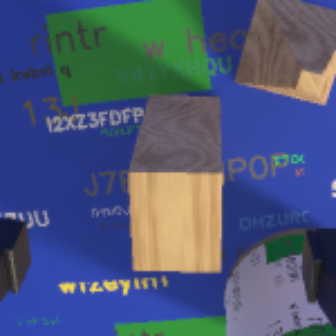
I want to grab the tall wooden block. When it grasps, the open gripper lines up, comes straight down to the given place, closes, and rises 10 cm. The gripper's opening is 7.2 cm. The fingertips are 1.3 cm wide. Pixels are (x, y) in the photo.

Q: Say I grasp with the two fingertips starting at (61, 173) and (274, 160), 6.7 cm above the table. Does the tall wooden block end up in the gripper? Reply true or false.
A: true
